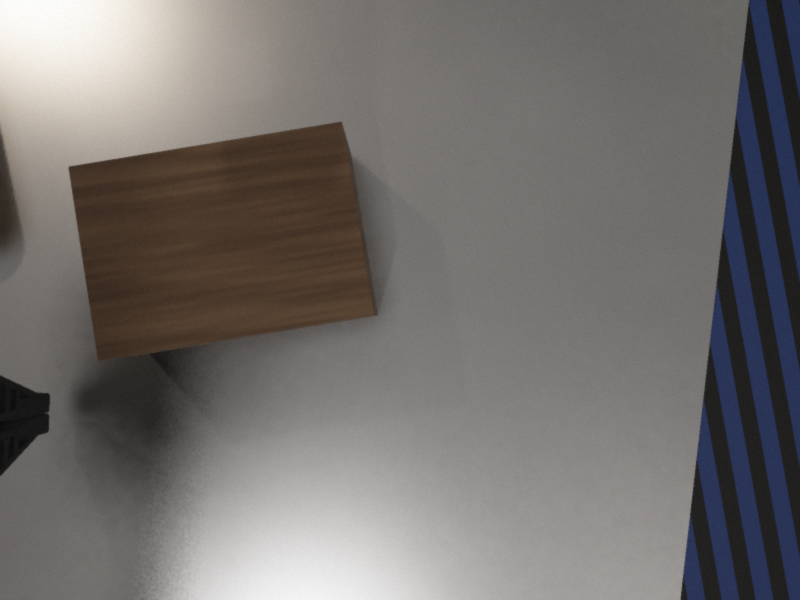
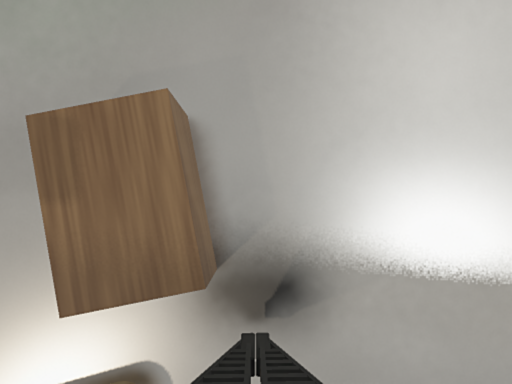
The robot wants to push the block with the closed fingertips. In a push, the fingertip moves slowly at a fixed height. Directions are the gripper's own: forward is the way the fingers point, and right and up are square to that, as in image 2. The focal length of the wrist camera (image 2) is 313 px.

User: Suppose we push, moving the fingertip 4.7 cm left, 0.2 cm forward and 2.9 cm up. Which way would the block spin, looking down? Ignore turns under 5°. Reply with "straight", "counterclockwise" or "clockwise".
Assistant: clockwise

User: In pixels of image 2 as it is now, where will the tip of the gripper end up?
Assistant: (140, 269)

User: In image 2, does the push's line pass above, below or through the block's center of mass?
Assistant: Below it

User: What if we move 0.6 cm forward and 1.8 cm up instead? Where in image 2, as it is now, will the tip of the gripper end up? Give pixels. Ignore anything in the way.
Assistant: (254, 291)

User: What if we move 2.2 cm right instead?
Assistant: (309, 339)

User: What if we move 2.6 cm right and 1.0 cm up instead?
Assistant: (317, 315)
